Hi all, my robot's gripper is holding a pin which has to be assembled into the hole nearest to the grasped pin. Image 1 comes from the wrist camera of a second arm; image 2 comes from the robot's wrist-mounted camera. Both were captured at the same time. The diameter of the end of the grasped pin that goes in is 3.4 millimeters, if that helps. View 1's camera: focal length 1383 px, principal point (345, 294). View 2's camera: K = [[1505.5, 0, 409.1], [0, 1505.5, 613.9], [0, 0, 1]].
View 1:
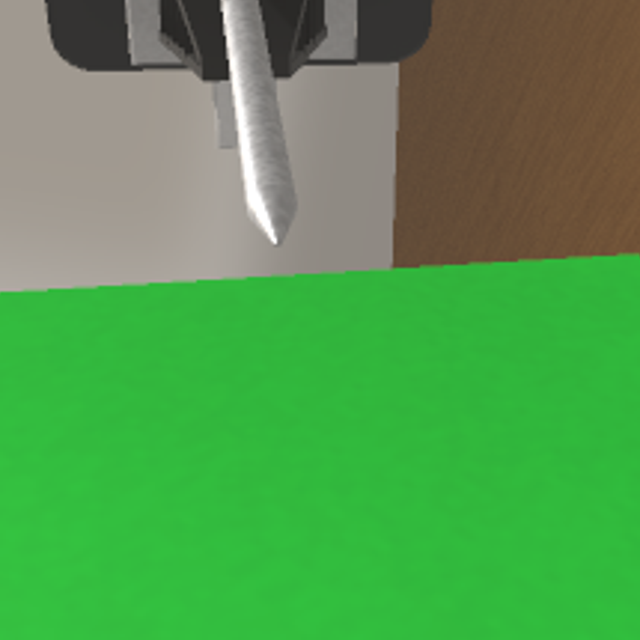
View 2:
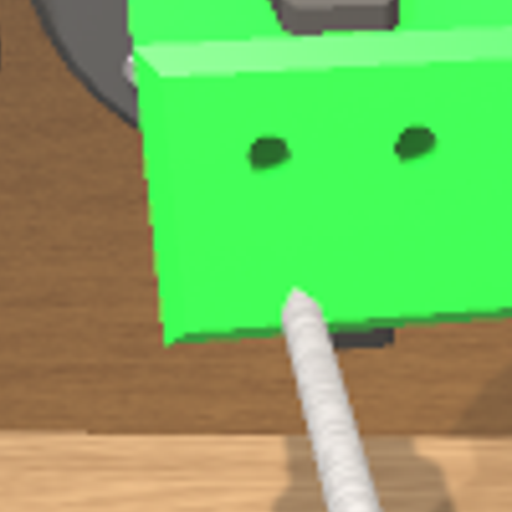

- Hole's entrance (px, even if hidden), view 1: (224, 454)
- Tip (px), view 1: (278, 244)
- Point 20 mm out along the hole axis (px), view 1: (210, 260)
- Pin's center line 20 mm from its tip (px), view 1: (258, 118)
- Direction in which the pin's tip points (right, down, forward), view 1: [0.12, 0.52, -0.85]
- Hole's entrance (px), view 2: (269, 156)
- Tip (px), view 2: (295, 290)
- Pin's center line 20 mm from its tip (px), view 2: (324, 398)
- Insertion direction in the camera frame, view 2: [-0.17, -0.58, 0.80]
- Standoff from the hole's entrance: 21.5 mm
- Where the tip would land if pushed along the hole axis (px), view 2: (270, 201)
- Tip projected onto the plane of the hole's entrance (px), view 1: (309, 446)
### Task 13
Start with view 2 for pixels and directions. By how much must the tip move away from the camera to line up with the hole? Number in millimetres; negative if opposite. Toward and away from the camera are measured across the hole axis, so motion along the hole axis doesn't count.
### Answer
-4.3
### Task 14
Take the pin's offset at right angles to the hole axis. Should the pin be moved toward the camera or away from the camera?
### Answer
toward the camera
